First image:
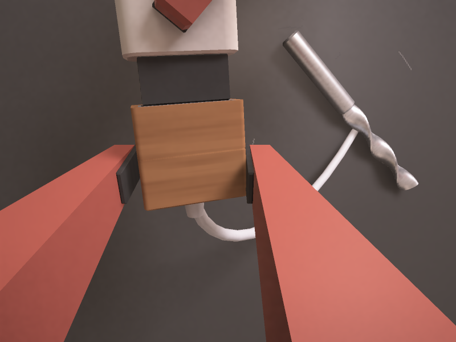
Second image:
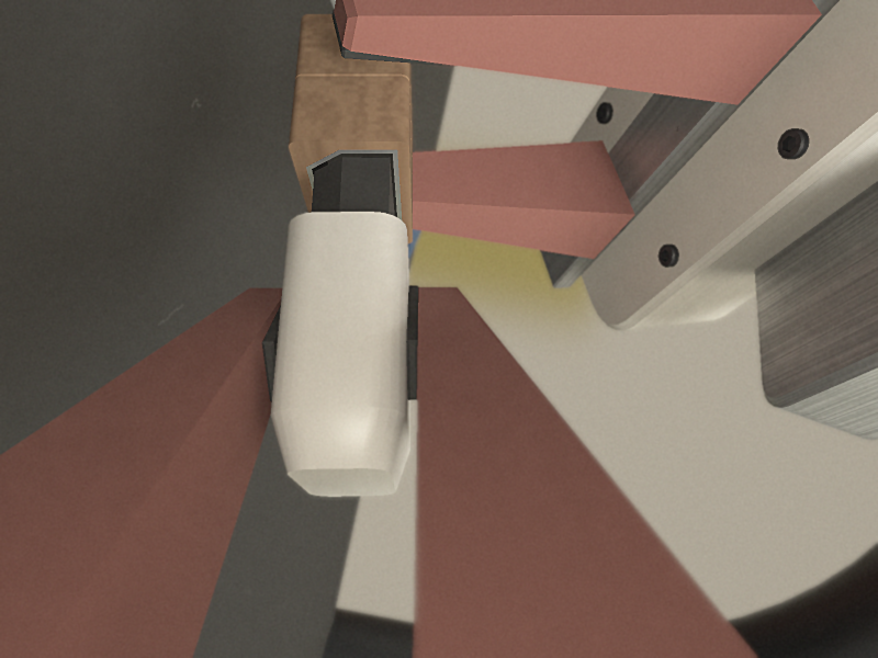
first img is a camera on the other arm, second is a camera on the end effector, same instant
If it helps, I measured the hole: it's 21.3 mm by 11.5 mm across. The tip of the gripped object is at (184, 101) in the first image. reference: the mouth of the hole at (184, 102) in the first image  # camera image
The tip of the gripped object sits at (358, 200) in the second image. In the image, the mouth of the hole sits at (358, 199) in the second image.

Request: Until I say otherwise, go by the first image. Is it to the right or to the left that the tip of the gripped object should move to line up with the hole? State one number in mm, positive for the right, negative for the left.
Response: 0.0
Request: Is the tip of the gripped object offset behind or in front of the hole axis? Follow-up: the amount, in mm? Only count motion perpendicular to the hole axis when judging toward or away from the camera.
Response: 0.0 mm
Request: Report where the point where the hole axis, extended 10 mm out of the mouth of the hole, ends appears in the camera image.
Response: (180, 60)
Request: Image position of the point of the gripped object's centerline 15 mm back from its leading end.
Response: (178, 37)
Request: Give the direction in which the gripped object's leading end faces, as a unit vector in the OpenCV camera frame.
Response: [0.06, 0.96, 0.26]
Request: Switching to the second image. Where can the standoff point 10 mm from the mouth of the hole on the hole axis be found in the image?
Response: (355, 256)
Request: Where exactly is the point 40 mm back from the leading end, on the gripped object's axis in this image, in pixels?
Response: (347, 465)
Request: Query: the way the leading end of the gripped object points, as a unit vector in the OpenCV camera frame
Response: [-0.02, -0.92, 0.40]
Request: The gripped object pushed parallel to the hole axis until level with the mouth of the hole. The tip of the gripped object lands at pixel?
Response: (358, 199)
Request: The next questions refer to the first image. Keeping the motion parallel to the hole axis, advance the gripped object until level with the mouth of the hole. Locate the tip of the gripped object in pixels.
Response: (184, 102)
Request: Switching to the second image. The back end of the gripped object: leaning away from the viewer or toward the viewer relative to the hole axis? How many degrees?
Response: 0°
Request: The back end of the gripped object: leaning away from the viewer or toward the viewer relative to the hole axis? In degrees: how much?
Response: 0°
